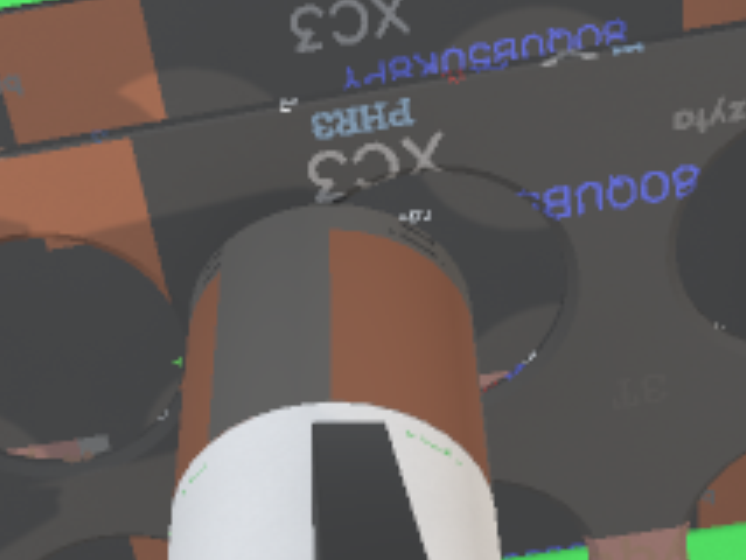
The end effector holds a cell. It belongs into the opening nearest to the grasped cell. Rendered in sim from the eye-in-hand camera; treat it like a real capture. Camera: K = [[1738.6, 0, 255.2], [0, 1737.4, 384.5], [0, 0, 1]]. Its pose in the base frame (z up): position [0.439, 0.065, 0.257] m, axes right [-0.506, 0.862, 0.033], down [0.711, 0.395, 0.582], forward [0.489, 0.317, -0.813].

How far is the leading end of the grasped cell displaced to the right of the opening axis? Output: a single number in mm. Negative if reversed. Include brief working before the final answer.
Tip at (330, 320), opening at (428, 299)
Gap along the axis ≈ 3.7 mm
Pushed straight in, it lands at (328, 302)
Its miss has a component of 99.1 px left
Scale that way ≈ 8.41 px/mm
Offset = 99.1 / 8.41 = 11.8 mm
So: -11.8

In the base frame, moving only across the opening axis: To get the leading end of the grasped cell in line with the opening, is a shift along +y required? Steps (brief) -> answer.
Move right ≈ 11.8 mm, along [-0.65, 0.76, 0.00]
Move to the far side ≈ 1.9 mm, along [0.76, 0.65, 0.00]
y: 11.8 × 0.76 + 1.9 × 0.65 = 10.2 mm
So: Yes

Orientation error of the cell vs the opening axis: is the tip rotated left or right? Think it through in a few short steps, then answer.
Tip at (330, 320)
10 mm back along its center line: (330, 373)
If it were straight, that would be at (336, 368)
The difference has a component of 6.1 px left
At about 8.86 px/mm, that's 6.1 / 8.86 = 0.7 mm
Its back end leans asin(0.7 / 10) = 4° that way, so its tip points right
So: Right

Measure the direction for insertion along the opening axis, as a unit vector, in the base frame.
[0.00, 0.00, -1.00]

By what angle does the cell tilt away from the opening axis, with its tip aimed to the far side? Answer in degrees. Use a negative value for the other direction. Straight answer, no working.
-3

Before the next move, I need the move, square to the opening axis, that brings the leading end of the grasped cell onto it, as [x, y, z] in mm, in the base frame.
[-6.2, 10.2, 0.0]

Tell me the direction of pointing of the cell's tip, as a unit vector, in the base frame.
[-0.08, 0.02, -1.00]

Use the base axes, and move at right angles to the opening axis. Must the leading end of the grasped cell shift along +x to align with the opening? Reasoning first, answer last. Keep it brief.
Move right ≈ 11.8 mm, along [-0.65, 0.76, 0.00]
Move to the far side ≈ 1.9 mm, along [0.76, 0.65, 0.00]
x: 11.8 × -0.65 + 1.9 × 0.76 = -6.2 mm
So: No

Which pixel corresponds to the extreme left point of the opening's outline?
(290, 322)

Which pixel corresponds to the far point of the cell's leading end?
(350, 425)

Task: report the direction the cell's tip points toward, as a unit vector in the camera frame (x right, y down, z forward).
[0.03, -0.63, 0.77]
